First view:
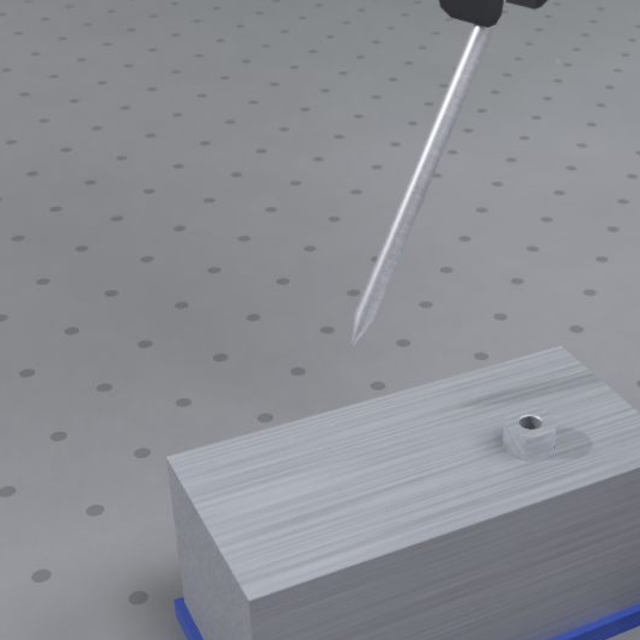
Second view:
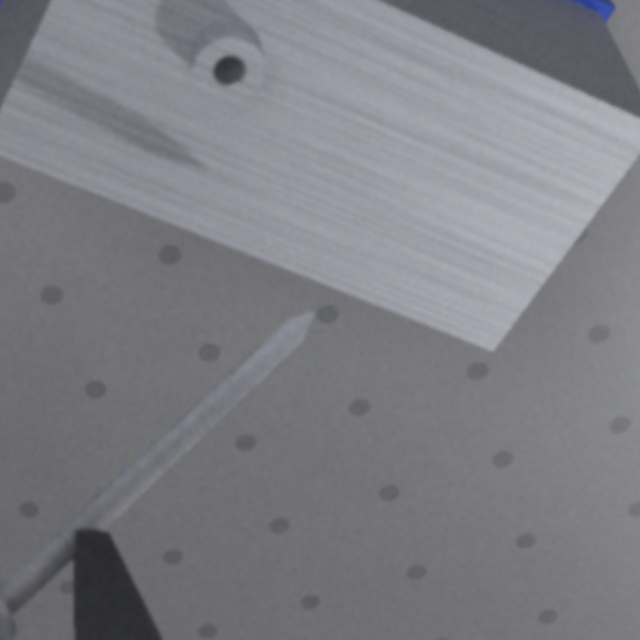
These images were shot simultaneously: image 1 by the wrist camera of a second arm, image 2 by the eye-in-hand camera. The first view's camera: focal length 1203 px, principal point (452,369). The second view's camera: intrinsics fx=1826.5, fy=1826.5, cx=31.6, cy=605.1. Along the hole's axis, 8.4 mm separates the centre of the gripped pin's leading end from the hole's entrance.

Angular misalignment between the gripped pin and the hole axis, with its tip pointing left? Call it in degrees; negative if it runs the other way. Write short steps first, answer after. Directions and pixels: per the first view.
Tip at (352,344)
30 mm back along its center line: (430,155)
If it were straight, that would be at (348,155)
The difference has a component of 77.0 px right
At about 7.14 px/mm, that's 77.0 / 7.14 = 10.8 mm
Its tail end leans asin(10.8 / 30) = 21° that way, so its tip points left
Final answer: +21

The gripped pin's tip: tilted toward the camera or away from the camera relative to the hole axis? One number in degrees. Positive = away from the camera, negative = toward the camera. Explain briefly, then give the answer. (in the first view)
If it were straight, the gripped pin would be seen about 58° from end-on
It's seen about 85° from end-on
Its tail end leans 85 - 58 = 27° away from the camera, so its tip points toward the camera
Final answer: -27

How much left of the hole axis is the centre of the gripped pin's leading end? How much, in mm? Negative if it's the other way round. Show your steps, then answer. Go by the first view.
Tip at (352,344), hole at (530,421)
Gap along the axis ≈ 8.4 mm
Pushed straight in, it lands at (353,391)
Its miss has a component of 177.7 px left
Scale that way ≈ 6.69 px/mm
Offset = 177.7 / 6.69 = 26.6 mm
Final answer: +26.6

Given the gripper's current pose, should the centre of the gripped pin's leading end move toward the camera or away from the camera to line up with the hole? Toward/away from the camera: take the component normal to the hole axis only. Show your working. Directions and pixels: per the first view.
The first view: tip at (352,344), hole at (530,421)
The second view: tip at (312,313), hole at (229,71)
Let g be the gap along the axis, d the offset away from the first view's camera, and s the offset to the right in the first view
s ≈ -26.6 mm
In the first view it looks 9.2 mm out along the axis: 0.82 g + 0.58 d + 0.05 s = 9.2
In the second view it looks 4.6 mm across the axis (right is positive): -0.92 d - 0.4 s = 4.6
Solving: g = 8.2 mm, d = 6.6 mm
Final answer: toward

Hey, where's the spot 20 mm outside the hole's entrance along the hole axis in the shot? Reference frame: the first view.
(539,304)

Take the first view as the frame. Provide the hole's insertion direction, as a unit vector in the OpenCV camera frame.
[-0.03, 0.84, 0.55]

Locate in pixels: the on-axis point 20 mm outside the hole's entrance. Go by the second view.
(245,164)

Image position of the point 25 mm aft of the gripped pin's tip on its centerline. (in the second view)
(200,418)

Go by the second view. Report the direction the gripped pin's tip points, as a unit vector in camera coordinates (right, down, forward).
[0.56, -0.54, 0.63]

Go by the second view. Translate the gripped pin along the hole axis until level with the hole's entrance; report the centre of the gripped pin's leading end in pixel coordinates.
(304,273)
